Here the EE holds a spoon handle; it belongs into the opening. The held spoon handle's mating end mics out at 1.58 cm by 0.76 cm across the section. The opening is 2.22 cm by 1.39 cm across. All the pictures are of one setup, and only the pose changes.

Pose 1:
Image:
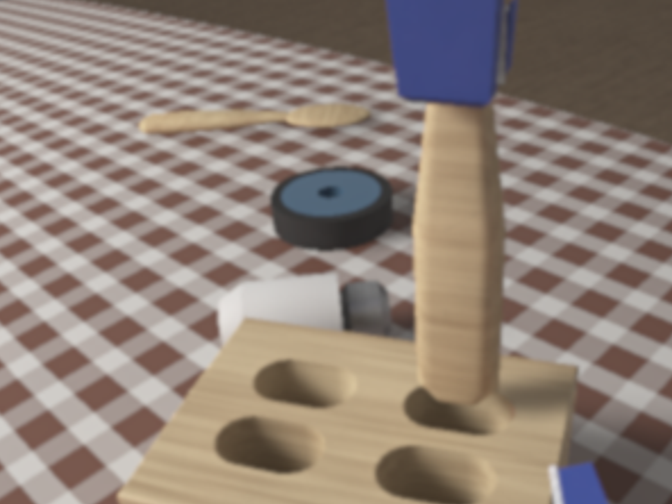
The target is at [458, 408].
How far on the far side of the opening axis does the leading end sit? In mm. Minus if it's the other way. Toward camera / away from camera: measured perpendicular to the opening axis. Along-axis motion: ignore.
0.0

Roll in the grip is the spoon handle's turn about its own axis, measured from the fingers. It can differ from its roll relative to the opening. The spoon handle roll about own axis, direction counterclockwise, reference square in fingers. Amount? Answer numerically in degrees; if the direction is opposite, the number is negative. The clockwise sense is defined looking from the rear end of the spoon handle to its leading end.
0

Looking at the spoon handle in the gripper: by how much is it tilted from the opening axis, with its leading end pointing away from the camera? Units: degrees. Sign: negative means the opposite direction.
0
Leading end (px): [458, 395]

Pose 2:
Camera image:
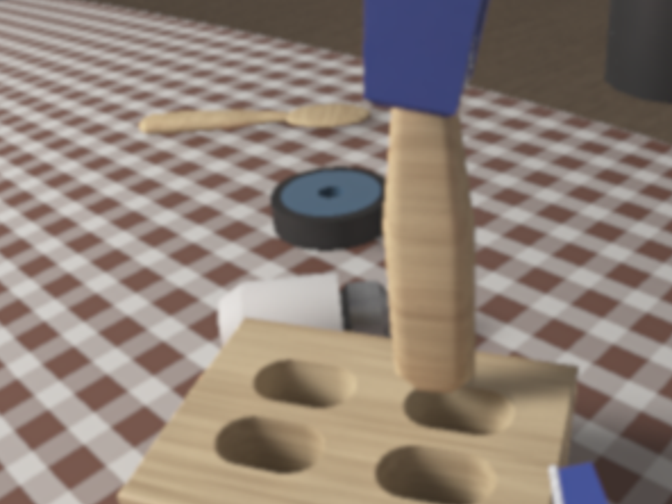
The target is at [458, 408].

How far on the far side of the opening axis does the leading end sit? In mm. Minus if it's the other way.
4.1

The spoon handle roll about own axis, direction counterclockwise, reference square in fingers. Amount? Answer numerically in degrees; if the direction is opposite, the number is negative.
0

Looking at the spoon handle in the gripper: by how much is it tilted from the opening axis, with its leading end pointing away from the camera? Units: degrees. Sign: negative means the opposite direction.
3
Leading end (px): [435, 383]

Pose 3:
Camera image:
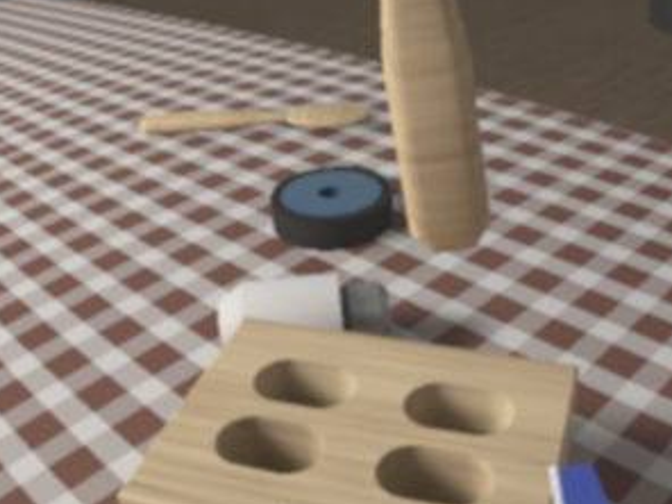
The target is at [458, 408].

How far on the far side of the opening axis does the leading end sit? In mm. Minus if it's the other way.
18.3

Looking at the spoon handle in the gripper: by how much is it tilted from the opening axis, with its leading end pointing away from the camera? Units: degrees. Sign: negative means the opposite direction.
-4
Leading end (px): [453, 245]

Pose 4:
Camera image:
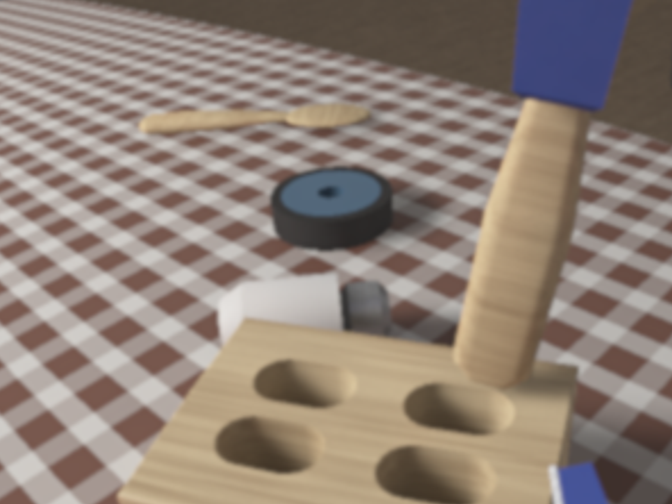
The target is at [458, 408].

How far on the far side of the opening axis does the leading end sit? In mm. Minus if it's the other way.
5.4

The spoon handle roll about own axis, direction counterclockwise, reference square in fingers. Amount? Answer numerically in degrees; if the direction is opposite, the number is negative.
0

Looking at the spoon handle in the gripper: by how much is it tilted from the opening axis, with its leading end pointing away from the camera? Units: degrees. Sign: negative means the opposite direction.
2
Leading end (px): [488, 378]

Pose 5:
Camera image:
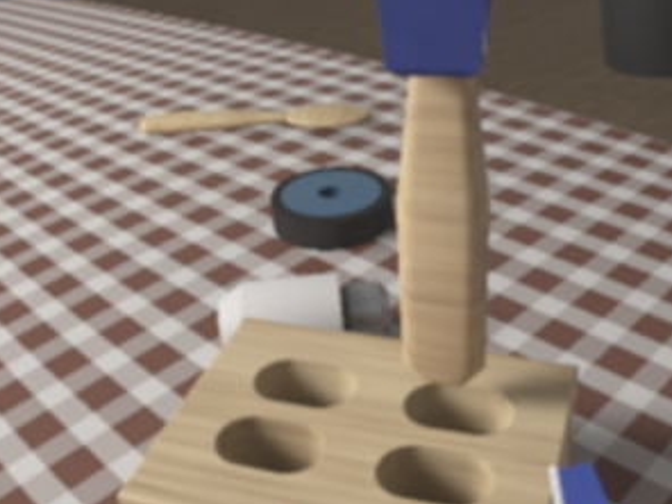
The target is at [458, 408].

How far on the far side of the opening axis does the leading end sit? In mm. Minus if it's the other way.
0.6

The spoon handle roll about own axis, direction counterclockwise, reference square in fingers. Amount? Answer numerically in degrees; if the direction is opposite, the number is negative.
-8

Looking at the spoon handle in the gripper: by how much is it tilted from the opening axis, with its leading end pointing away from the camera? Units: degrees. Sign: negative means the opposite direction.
0
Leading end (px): [444, 376]

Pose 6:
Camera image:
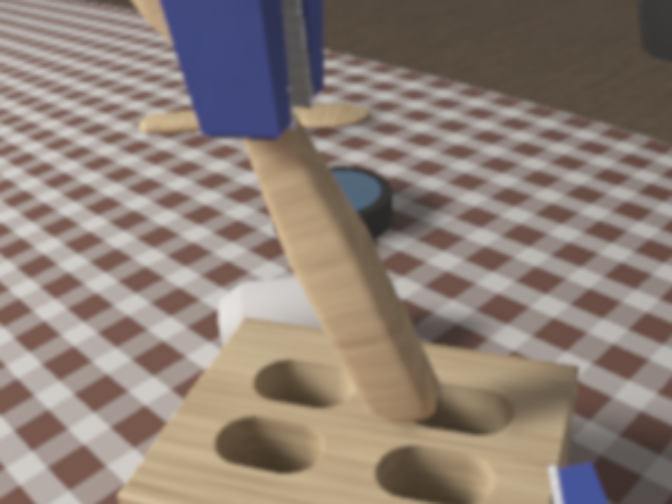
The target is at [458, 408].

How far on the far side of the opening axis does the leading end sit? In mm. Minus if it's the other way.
-4.3

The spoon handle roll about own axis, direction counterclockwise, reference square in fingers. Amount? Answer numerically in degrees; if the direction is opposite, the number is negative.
1

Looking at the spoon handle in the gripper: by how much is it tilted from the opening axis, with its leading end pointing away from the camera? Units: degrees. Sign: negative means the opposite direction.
-6
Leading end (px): [412, 413]
